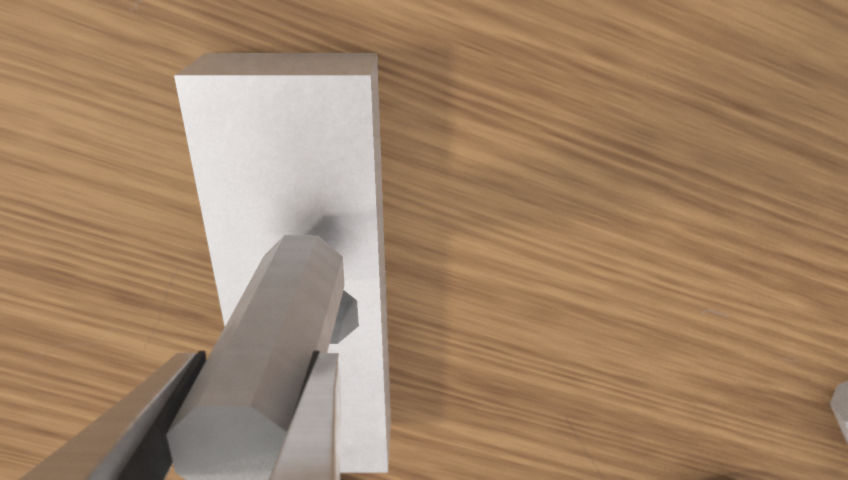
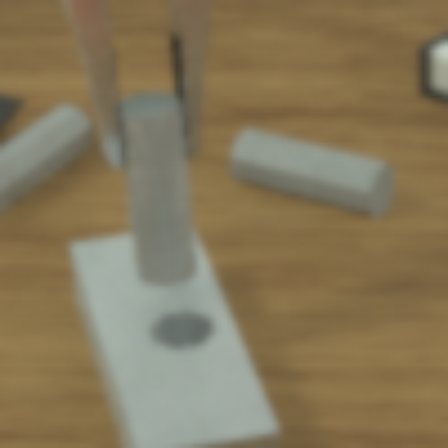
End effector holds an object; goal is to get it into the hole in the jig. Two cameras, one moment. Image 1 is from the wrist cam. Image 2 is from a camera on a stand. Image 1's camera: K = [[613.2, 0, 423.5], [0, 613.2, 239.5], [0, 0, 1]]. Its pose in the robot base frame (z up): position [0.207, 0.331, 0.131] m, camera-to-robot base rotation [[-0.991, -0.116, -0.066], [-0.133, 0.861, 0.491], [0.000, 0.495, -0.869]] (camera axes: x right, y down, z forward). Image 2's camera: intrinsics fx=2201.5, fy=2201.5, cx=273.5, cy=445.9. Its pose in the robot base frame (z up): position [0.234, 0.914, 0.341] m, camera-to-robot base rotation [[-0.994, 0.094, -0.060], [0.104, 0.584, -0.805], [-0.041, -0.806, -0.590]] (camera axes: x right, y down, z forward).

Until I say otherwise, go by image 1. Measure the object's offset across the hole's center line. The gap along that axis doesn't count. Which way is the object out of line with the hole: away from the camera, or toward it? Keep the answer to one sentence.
It is out of line toward the camera.
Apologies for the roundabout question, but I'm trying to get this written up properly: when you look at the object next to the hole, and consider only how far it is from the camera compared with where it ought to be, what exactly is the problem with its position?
It's too close to the camera
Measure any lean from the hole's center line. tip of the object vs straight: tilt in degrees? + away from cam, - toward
+4°
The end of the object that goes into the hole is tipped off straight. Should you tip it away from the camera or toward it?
toward
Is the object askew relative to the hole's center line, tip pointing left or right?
right
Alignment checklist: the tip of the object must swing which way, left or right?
left
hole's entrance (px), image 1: (319, 313)
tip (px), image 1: (304, 270)
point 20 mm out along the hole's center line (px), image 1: (304, 373)
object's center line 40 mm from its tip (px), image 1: (252, 404)
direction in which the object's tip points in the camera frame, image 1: [0.01, -0.43, 0.90]
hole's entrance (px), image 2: (182, 329)
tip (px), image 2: (167, 272)
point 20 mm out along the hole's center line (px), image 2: (177, 266)
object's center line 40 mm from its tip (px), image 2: (152, 138)
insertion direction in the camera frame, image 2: [0.04, 0.81, 0.59]
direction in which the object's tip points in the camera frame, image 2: [0.07, 0.84, 0.53]
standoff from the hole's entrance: 8.3 mm
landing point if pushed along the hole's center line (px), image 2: (169, 298)
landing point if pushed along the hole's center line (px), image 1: (311, 249)
